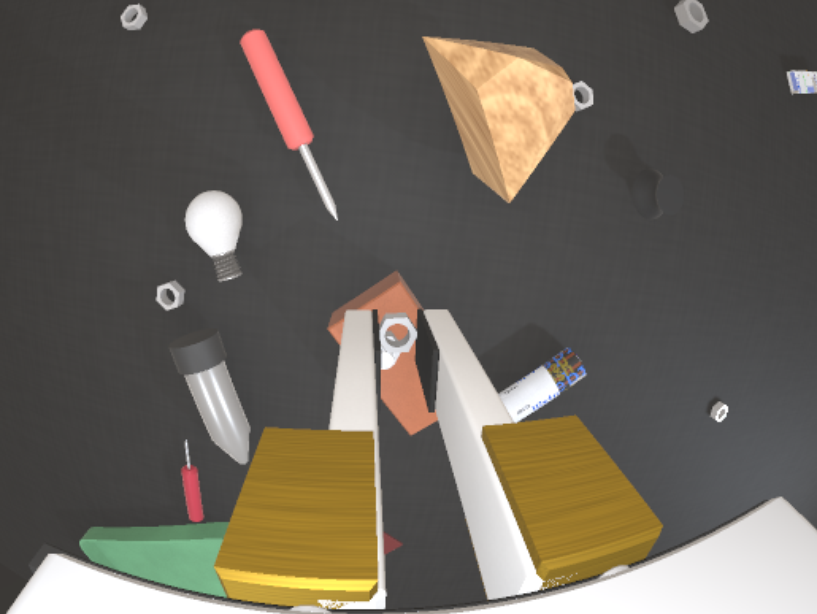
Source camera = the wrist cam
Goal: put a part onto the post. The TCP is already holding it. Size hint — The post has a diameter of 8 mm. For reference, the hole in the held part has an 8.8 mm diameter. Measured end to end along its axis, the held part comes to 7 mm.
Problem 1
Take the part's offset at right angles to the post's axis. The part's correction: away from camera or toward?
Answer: Away from the camera.
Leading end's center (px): (396, 329)
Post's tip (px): (384, 360)
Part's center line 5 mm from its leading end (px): (397, 333)
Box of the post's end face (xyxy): [374, 351, 394, 369]
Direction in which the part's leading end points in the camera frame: [0.00, -0.15, 0.99]
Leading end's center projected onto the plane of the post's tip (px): (395, 326)
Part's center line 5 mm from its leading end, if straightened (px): (396, 334)
